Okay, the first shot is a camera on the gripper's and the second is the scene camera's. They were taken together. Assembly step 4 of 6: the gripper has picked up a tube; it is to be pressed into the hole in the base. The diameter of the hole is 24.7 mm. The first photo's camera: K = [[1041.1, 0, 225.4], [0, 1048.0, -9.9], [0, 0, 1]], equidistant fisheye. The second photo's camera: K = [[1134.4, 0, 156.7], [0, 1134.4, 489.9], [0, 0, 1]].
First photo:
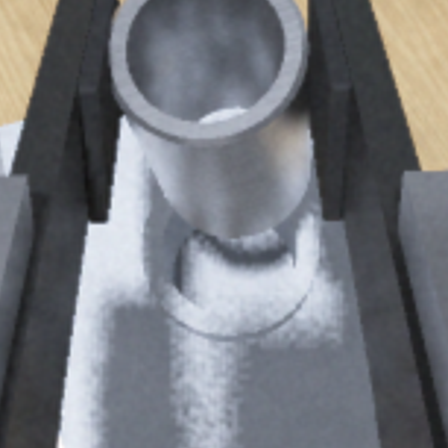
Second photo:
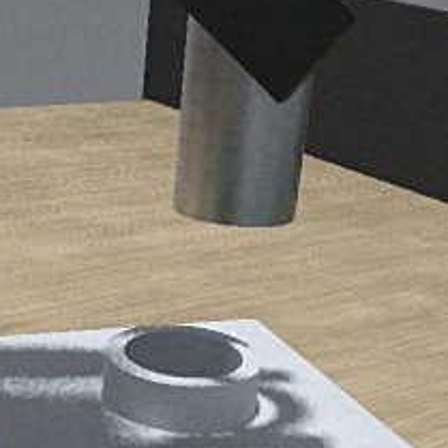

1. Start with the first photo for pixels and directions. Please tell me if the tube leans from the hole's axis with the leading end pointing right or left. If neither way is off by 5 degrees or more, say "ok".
ok
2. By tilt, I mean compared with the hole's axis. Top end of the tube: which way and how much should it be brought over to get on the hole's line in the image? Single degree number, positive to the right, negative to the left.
3°
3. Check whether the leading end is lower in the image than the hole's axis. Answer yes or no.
No
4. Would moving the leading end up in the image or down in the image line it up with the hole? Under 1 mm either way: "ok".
Down
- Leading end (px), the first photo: [235, 164]
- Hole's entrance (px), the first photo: [229, 247]
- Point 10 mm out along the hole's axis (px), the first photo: [228, 234]
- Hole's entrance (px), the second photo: [183, 353]
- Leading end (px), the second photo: [233, 211]
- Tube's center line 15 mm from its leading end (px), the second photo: [242, 131]
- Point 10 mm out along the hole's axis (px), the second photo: [188, 307]
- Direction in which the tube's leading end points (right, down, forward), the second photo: [-0.08, 0.89, 0.45]
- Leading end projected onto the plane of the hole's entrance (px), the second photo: [216, 357]
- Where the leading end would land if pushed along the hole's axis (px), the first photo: [239, 211]
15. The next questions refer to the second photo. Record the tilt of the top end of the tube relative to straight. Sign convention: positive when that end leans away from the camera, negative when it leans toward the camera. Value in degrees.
3°
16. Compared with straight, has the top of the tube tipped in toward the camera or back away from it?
It has tipped 3 degrees back away from the camera.
